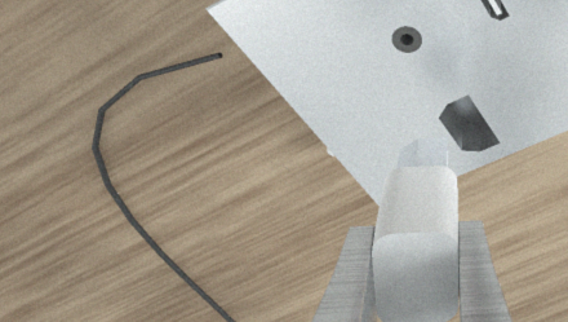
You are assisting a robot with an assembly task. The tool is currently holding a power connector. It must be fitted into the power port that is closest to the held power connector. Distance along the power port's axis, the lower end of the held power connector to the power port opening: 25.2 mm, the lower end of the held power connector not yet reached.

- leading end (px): (424, 173)
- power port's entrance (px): (467, 127)
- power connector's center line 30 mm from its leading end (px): (417, 263)
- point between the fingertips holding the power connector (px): (418, 243)
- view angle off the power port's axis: 40°
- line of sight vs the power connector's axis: 36°
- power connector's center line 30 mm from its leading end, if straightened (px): (410, 279)
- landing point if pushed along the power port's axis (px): (432, 112)
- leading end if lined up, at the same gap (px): (465, 188)

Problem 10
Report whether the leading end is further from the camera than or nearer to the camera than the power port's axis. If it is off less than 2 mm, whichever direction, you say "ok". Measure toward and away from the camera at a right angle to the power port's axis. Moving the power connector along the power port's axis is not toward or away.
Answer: nearer

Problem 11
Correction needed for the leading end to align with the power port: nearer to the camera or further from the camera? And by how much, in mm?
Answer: further, 5 mm

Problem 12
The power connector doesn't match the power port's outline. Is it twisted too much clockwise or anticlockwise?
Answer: clockwise

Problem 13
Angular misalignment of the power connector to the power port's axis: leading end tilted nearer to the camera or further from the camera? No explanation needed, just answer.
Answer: further

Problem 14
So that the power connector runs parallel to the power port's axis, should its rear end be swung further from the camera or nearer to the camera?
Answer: further

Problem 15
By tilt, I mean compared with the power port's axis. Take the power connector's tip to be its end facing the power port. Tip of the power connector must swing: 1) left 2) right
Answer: 2

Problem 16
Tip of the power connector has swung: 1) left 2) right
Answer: 1
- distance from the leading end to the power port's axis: 12 mm
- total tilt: 9°
